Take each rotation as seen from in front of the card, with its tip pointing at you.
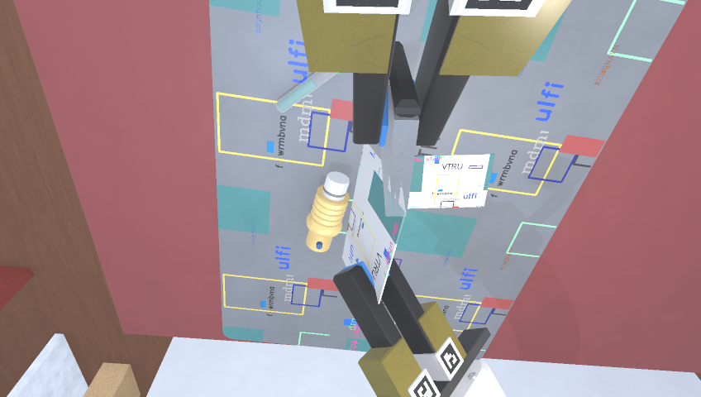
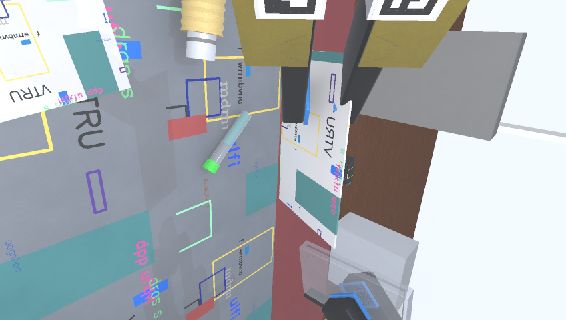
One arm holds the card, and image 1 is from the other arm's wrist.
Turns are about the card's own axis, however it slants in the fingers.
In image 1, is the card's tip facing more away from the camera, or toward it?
Toward

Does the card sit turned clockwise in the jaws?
Yes
